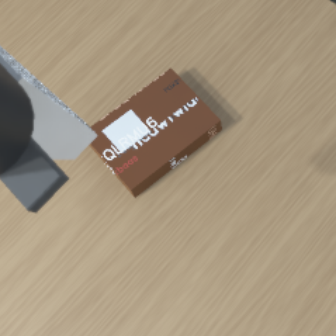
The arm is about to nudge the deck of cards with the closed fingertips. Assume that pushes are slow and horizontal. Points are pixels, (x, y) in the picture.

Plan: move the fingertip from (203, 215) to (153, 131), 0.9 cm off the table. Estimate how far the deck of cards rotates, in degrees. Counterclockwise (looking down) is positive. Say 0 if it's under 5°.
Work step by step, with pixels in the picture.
In the picture, it goes mostly up.
The center of mass is at (153, 131).
The push's line passes through the center of mass.
Pushing up, through the center of mass, slides it with almost no turn.
Answer: 0
